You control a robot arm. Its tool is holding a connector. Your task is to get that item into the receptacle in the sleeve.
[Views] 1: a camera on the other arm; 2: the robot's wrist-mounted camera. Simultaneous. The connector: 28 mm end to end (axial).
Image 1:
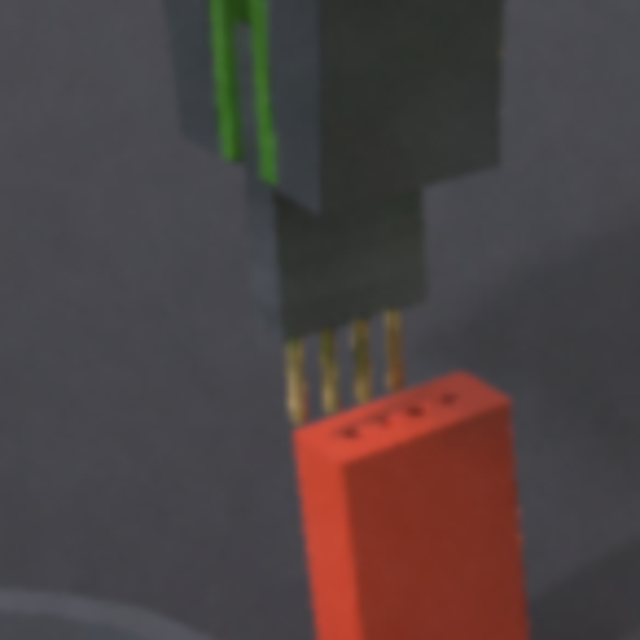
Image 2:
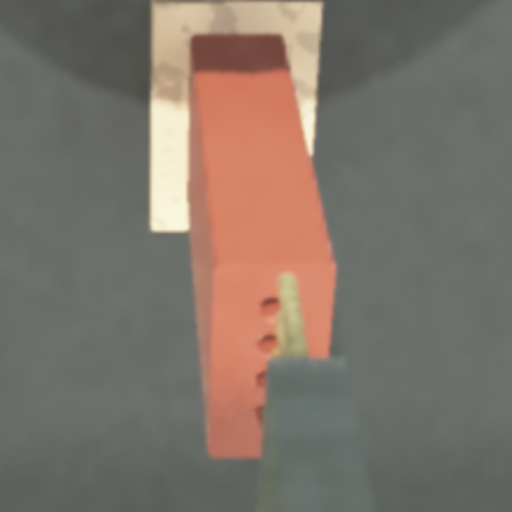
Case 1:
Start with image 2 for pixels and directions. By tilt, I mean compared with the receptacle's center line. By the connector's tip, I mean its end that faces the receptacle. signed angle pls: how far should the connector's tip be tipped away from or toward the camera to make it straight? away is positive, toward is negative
+3°

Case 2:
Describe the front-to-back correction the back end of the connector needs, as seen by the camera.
Leaning toward the camera

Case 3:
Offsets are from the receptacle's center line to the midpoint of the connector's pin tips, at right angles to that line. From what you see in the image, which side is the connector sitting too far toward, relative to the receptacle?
The right

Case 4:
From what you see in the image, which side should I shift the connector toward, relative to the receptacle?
The left

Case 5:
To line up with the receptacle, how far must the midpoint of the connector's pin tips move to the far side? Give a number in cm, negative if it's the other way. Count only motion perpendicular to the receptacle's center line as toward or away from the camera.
0.38

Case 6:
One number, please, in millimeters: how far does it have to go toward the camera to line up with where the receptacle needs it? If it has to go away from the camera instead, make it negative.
-3.8 mm
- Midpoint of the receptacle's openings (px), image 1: x=402, y=416
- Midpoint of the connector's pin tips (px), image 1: x=347, y=404
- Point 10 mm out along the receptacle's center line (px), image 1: x=389, y=282
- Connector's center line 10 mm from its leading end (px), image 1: x=339, y=267
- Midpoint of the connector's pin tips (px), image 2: x=282, y=336
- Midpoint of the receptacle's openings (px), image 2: x=269, y=364
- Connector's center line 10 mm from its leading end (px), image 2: x=306, y=498
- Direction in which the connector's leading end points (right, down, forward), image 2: [-0.02, -0.51, 0.86]
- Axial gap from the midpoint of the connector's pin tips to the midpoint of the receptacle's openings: 0.21 cm
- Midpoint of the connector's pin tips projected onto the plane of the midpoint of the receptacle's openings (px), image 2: x=277, y=307
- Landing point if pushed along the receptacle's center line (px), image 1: x=350, y=432

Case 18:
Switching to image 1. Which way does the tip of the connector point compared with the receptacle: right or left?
Left

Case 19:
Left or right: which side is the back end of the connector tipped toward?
Right
